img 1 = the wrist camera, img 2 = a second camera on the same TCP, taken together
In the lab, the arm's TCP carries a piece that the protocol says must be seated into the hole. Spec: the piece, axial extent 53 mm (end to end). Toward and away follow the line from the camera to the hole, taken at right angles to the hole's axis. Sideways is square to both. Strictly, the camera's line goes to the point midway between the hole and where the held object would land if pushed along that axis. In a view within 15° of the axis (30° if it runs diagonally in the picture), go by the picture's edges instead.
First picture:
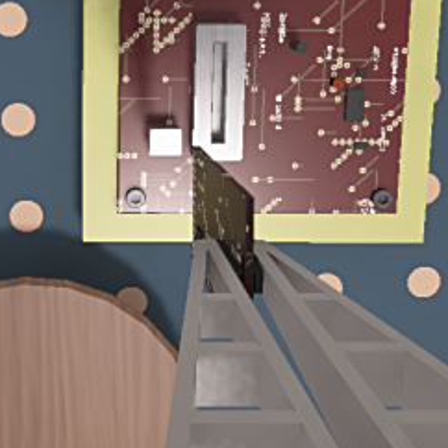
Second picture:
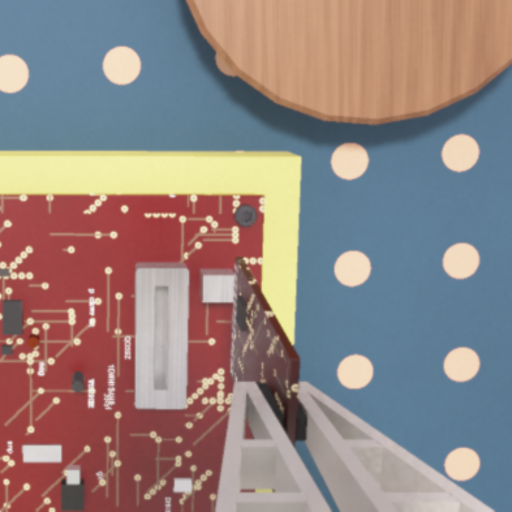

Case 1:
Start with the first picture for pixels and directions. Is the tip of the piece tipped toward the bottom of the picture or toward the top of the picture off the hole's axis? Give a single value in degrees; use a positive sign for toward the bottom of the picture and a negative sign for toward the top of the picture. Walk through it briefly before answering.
Tip at (195, 201)
50 mm back along its center line: (244, 271)
If it were straight, that would be at (243, 294)
The difference has a component of 22.2 px toward the top of the picture
At about 5.42 px/mm, that's 22.2 / 5.42 = 4.1 mm
Its tail end leans asin(4.1 / 50) = 5° that way, so its tip points toward the bottom of the picture
=> 5
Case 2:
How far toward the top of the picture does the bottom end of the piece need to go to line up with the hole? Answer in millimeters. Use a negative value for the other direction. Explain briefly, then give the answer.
Tip at (195, 201), hole at (219, 93)
Gap along the axis ≈ 40.7 mm
Pushed straight in, it lands at (172, 157)
Its miss has a component of 63.7 px toward the bottom of the picture
Scale that way ≈ 3.35 px/mm
Offset = 63.7 / 3.35 = 19.0 mm
=> 19.0
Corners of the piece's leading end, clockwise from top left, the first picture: (193, 145), (199, 145), (198, 257), (191, 257)
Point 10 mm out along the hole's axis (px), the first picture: (226, 100)
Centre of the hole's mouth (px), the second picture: (161, 339)
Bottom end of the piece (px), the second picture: (236, 315)
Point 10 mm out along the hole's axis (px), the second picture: (164, 351)
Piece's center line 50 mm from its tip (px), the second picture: (286, 429)
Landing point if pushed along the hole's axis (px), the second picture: (210, 271)
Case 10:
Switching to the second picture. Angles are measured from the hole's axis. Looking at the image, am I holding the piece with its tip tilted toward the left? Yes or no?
No
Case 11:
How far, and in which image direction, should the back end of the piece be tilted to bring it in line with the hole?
2° to the right
